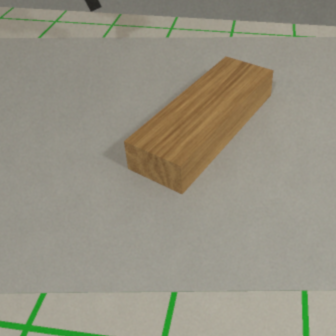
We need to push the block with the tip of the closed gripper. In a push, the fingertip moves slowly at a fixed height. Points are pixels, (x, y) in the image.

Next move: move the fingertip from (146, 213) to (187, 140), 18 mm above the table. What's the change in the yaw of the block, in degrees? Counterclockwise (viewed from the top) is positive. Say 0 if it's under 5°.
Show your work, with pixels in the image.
In the image, it goes mostly up.
The center of mass is at (207, 115). Projected to the push's height, it's at (207, 106).
The push's line passes through the center of mass.
Pushing up, through the center of mass, slides it with almost no turn.
Answer: 0
